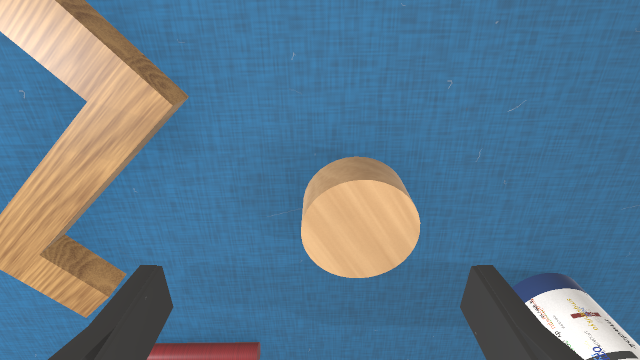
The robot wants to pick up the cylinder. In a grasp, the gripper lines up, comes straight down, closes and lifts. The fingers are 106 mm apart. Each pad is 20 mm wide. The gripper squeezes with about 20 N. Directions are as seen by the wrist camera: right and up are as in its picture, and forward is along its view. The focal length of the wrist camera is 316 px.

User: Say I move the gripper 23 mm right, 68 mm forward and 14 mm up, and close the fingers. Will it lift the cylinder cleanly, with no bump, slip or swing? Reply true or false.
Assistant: true
